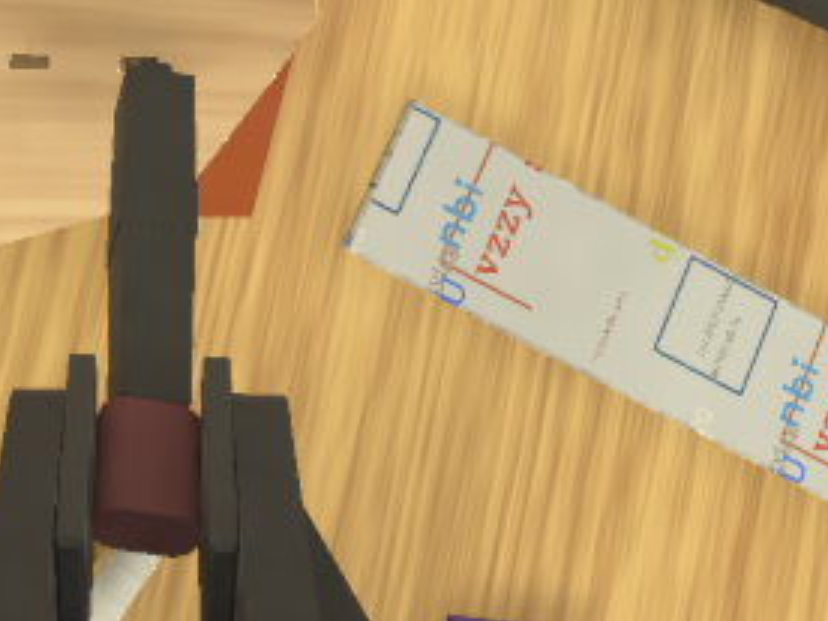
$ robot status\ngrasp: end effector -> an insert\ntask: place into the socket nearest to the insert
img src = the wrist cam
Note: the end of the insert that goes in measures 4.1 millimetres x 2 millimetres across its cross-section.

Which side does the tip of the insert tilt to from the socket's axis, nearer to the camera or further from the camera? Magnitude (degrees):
3° further
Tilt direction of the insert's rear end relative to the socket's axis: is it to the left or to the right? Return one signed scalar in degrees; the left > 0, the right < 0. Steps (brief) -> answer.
Tip at (154, 67)
50 mm back along its center line: (149, 378)
If it were straight, that would be at (230, 385)
The difference has a component of 77.7 px to the left
At about 10.4 px/mm, that's 77.7 / 10.4 = 7.5 mm
Its rear end leans asin(7.5 / 50) = 9° that way, so its tip points to the right
=> 9
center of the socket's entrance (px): (138, 65)
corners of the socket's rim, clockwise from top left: (122, 56), (157, 57), (154, 73), (119, 72)
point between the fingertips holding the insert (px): (148, 417)
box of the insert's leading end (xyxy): [137, 58, 172, 76]
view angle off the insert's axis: 36°
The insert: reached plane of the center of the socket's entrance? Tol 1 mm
yes
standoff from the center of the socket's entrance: 0.5 mm
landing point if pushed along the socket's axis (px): (154, 64)
